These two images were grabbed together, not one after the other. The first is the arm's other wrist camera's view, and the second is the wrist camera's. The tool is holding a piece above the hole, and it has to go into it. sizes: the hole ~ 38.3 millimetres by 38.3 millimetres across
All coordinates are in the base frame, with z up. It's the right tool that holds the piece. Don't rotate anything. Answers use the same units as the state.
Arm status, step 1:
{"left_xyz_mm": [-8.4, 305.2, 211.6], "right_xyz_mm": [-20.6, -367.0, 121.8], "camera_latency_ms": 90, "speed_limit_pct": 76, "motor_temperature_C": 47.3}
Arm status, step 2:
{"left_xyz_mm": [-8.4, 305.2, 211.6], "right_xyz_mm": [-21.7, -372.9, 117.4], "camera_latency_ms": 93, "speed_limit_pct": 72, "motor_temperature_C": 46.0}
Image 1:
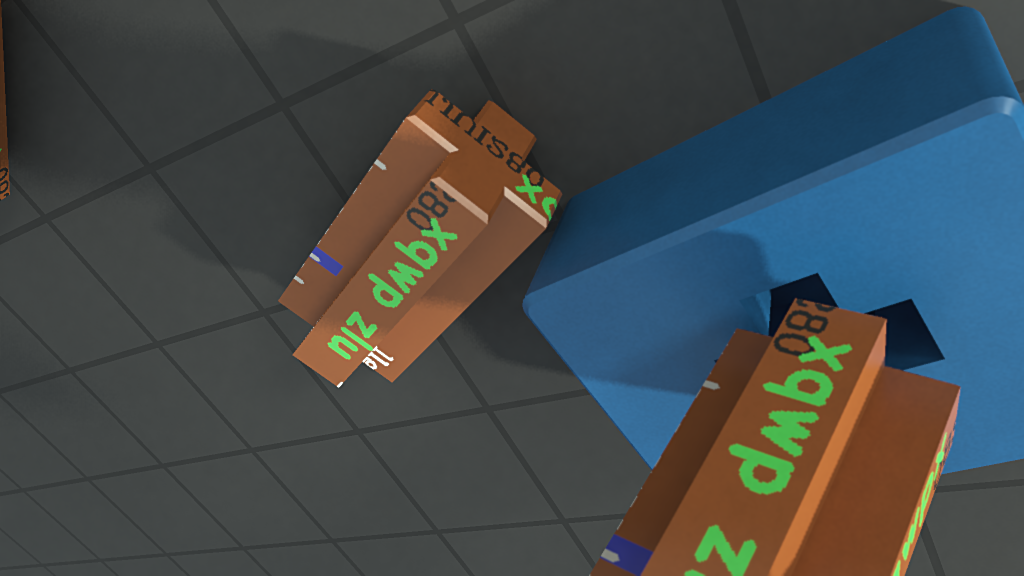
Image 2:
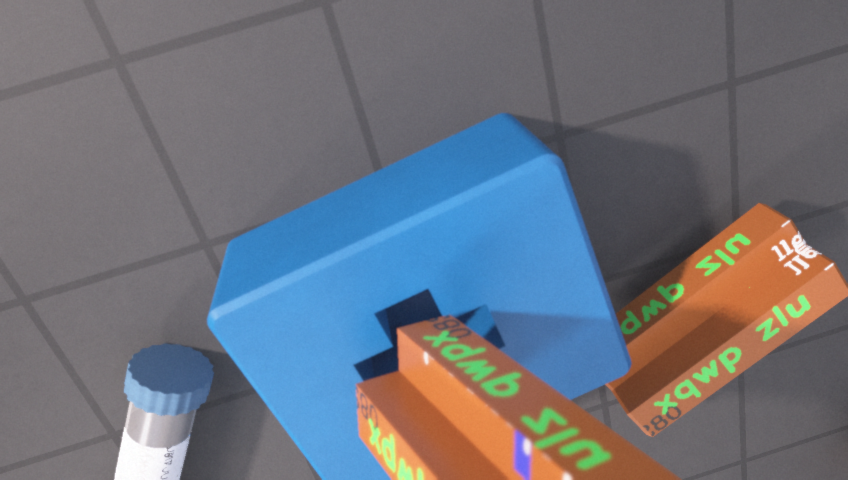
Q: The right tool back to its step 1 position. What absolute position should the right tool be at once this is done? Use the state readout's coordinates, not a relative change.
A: [-20.6, -367.0, 121.8]
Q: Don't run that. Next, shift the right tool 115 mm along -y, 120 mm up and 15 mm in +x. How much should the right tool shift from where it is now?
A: [15.0, -115.0, 120.0]
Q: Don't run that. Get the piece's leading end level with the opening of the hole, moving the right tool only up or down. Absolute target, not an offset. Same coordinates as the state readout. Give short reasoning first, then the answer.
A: Now at [-21.7, -372.9, 117.4]
Move by [0.0, 0.0, -8.4]
x: -21.7 + 0.0 = -21.7
y: -372.9 + 0.0 = -372.9
z: 117.4 - 8.4 = 109.0
=> [-21.7, -372.9, 109.0]
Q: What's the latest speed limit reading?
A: 72%
